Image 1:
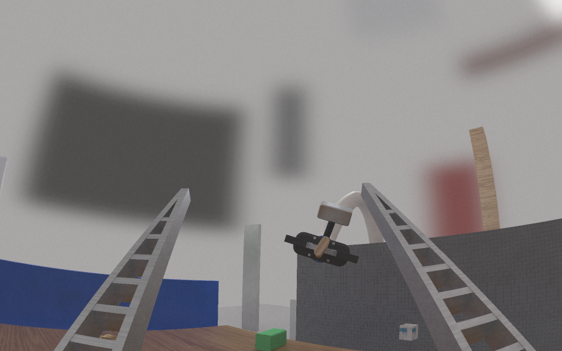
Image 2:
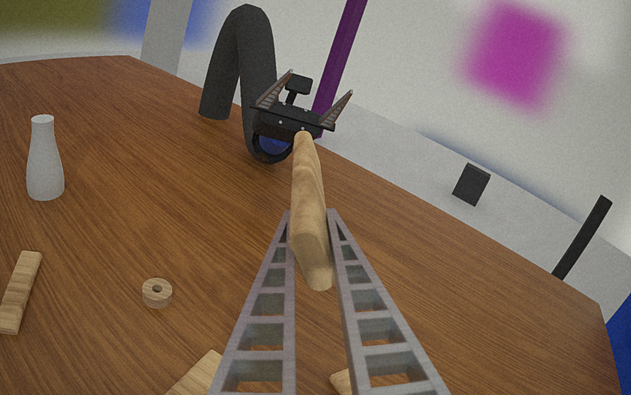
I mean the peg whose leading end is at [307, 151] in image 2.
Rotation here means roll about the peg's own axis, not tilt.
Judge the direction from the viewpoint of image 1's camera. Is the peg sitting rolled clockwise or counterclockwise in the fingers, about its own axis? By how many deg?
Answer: clockwise, 17 deg
